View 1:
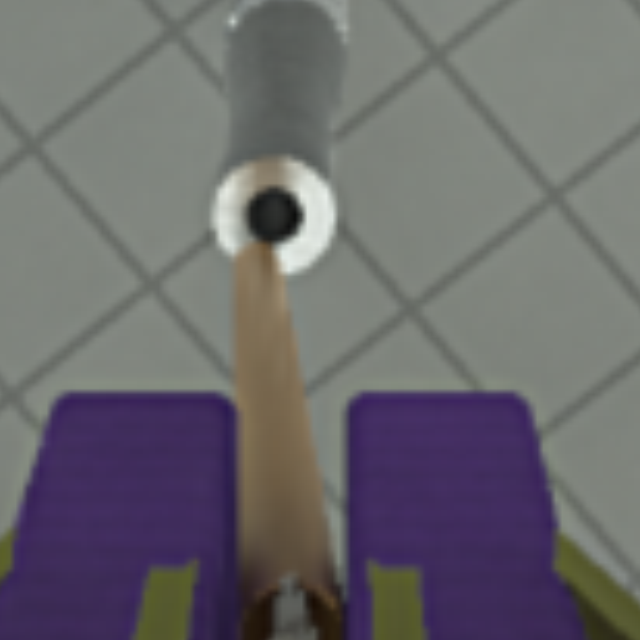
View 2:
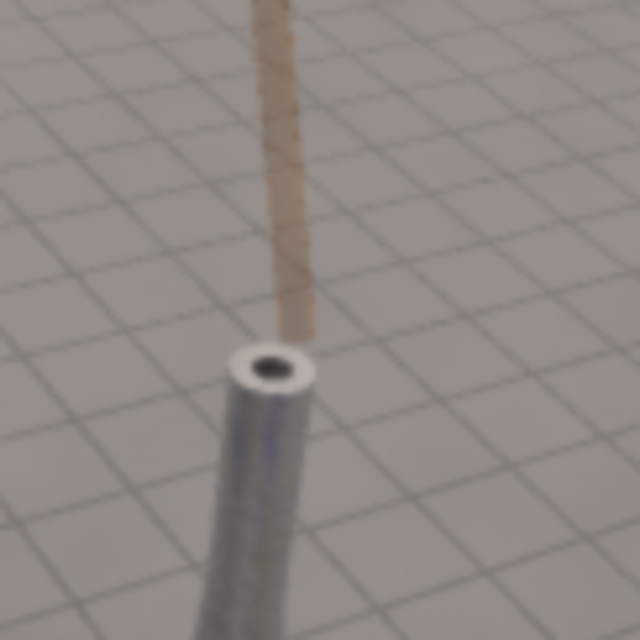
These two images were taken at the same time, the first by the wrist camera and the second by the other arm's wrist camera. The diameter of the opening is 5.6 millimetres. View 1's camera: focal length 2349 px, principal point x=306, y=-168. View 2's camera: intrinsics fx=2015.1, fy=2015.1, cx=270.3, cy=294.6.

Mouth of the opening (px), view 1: x=274, y=216
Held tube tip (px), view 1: x=256, y=267
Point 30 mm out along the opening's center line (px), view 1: x=266, y=326
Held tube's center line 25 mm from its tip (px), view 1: x=260, y=308
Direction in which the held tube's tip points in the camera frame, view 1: [-0.03, 0.05, 1.00]
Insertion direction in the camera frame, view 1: [0.01, -0.13, 0.99]
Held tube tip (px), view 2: x=298, y=335
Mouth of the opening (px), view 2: x=272, y=368
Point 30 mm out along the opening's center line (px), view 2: x=298, y=165
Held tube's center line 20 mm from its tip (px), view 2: x=286, y=193
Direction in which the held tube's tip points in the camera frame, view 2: [0.08, 0.87, 0.48]
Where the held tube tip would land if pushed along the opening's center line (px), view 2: x=292, y=378
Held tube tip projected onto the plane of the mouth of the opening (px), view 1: x=259, y=244
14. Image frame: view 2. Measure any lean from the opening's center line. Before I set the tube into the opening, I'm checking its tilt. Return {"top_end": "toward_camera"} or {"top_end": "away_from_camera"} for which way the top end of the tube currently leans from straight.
{"top_end": "away_from_camera"}
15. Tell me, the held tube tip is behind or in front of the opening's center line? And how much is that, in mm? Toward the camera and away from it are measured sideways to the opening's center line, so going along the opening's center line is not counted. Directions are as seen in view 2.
In front, 1.6 mm
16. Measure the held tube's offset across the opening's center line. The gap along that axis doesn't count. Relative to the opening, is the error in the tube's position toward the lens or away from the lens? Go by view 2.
Toward the lens
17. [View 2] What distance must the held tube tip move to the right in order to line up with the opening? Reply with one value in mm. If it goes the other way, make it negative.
-2.7
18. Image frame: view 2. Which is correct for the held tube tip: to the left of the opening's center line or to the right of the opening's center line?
Right
